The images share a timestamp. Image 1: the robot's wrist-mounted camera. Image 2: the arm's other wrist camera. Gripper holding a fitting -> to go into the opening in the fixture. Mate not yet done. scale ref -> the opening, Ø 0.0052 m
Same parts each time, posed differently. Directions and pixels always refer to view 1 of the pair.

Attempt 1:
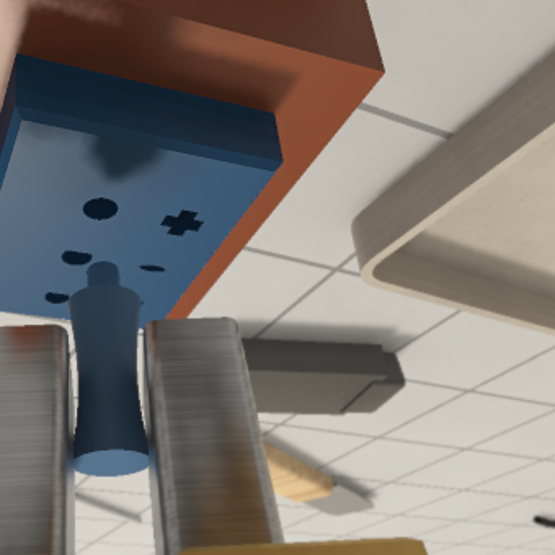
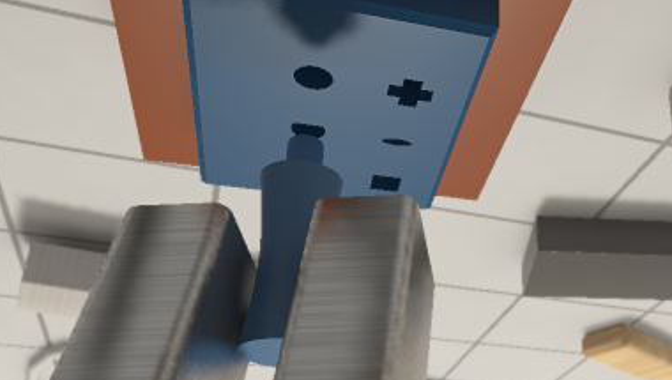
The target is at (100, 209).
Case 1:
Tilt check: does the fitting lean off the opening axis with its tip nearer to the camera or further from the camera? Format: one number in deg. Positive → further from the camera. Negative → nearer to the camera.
0
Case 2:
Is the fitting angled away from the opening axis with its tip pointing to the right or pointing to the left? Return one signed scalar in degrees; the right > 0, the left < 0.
0

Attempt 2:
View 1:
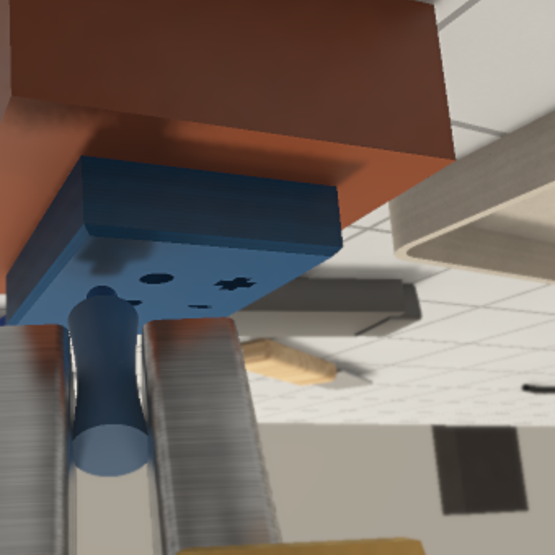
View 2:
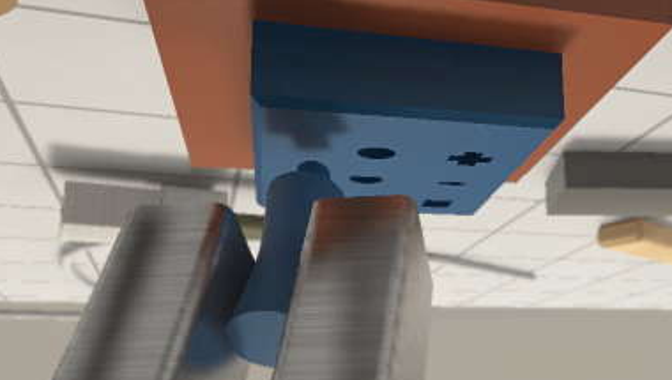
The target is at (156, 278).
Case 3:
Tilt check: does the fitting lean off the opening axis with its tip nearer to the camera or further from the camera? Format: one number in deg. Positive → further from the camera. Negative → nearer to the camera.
33
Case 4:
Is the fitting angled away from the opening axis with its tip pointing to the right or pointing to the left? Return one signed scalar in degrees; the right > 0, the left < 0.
-2

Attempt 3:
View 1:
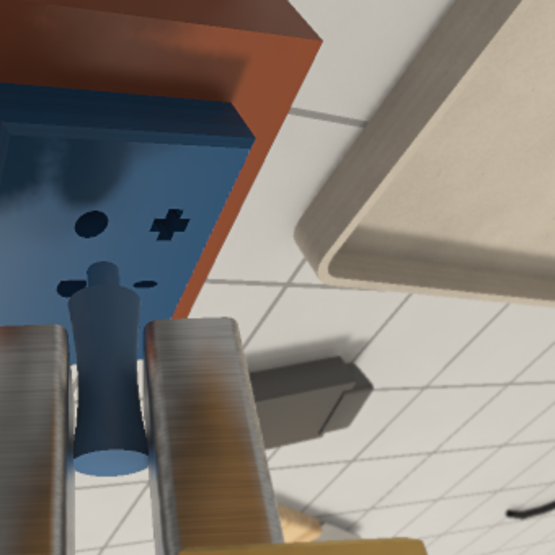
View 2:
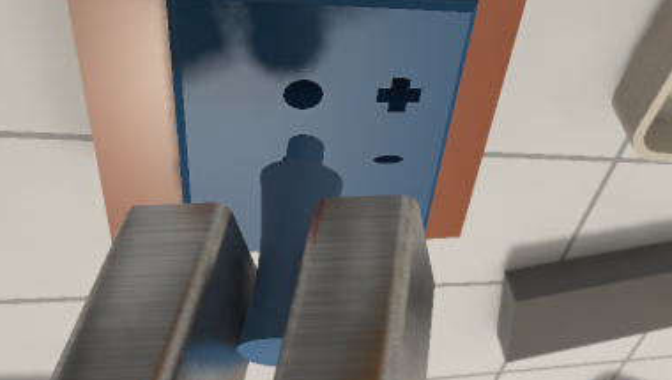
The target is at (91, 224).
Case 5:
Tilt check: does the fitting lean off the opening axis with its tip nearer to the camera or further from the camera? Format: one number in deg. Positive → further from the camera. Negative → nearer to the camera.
-6
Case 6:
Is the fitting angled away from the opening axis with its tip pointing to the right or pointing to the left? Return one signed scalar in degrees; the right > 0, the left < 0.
18

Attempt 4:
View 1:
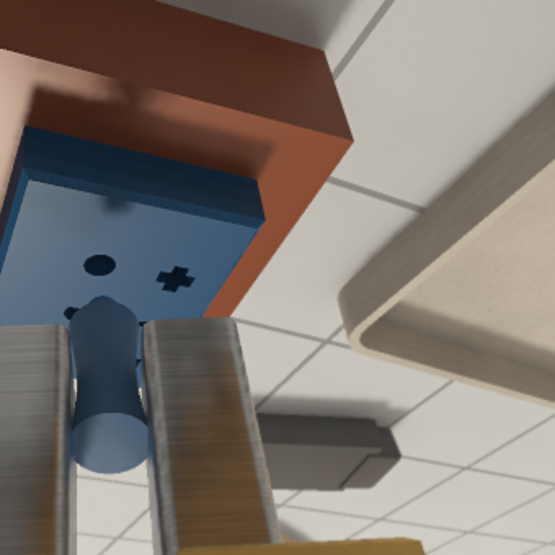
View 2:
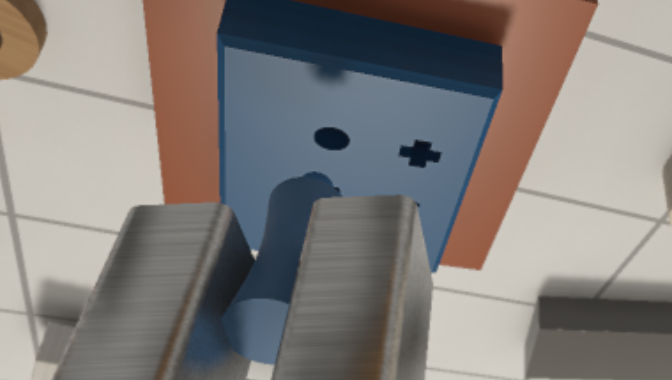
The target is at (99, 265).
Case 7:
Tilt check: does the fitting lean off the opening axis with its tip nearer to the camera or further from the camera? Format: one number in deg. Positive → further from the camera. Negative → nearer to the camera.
17

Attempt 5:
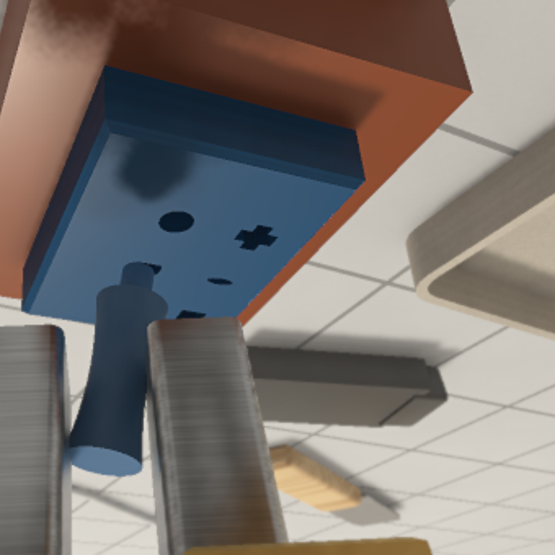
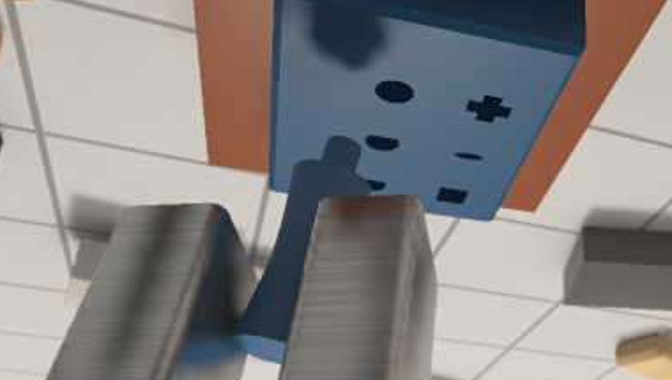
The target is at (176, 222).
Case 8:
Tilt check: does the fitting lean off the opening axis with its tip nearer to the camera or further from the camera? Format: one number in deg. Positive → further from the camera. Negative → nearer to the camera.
1
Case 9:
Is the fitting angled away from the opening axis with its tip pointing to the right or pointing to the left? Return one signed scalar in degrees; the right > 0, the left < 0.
10
